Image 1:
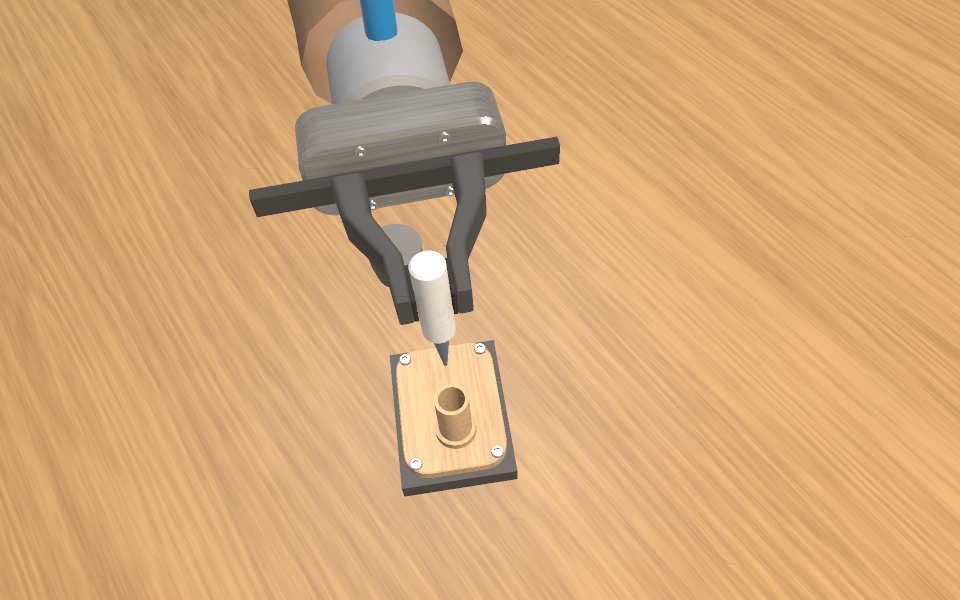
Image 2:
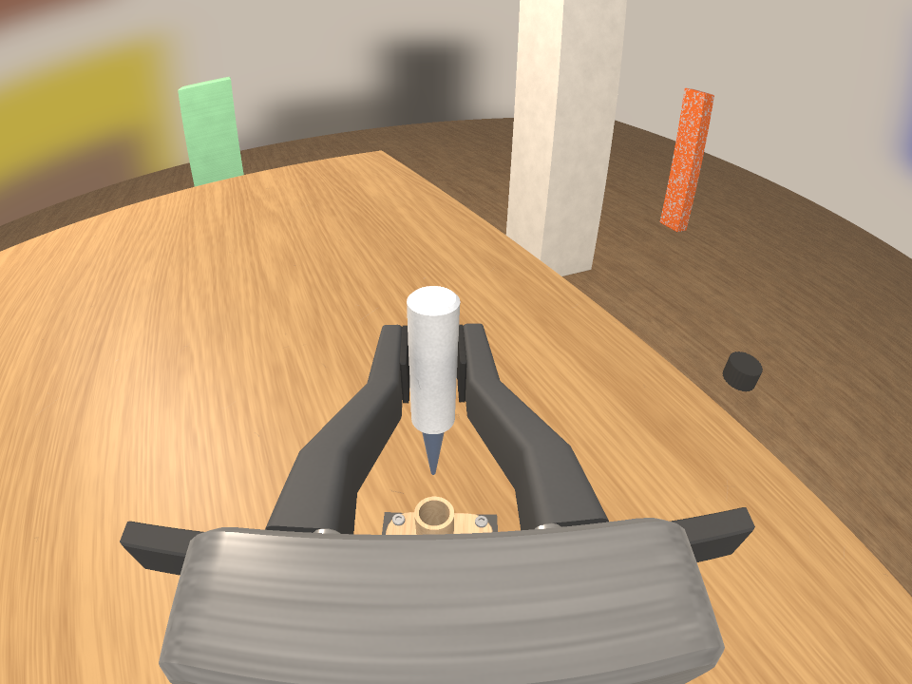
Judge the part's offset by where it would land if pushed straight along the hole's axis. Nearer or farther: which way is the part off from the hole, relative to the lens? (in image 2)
Nearer
